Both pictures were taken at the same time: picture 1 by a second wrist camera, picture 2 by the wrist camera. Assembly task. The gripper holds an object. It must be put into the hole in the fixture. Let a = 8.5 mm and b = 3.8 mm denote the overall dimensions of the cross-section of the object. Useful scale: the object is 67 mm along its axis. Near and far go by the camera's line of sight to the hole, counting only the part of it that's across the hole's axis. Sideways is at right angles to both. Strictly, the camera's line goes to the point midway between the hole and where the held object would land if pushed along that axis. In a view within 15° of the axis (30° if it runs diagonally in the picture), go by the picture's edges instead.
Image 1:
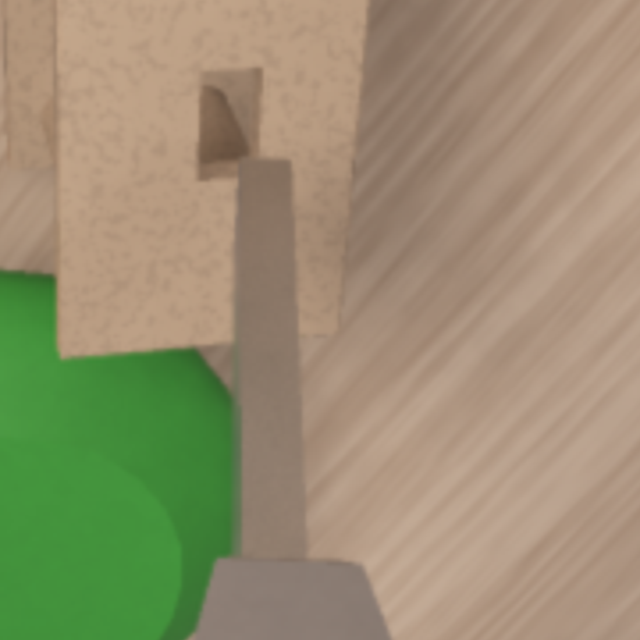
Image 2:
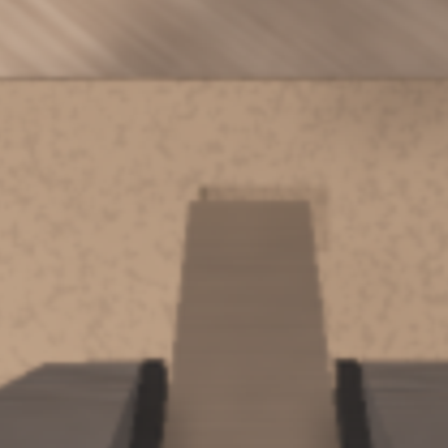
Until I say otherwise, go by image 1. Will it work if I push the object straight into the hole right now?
Not yet. Tilt the object's tail end 13.6° right, pivoting on its tip. Then slide it straight in.

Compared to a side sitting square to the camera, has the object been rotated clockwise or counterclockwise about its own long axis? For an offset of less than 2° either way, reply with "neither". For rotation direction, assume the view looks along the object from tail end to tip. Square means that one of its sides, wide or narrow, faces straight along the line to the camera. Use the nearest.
Clockwise
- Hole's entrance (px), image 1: (229, 125)
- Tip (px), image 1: (261, 205)
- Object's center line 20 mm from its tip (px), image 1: (265, 382)
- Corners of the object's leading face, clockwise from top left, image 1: (239, 156), (291, 159), (283, 252), (233, 250)
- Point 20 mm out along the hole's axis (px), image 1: (290, 256)
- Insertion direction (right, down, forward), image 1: [-0.23, -0.60, 0.76]
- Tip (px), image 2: (249, 226)
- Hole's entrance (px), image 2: (264, 218)
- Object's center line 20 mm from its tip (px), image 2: (249, 302)
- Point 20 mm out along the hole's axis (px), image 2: (236, 224)
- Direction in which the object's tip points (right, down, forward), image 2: [0.01, -0.18, 0.98]
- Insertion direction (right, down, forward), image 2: [0.11, 0.04, 0.99]
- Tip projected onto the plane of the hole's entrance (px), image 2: (265, 223)
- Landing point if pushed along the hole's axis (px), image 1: (225, 126)
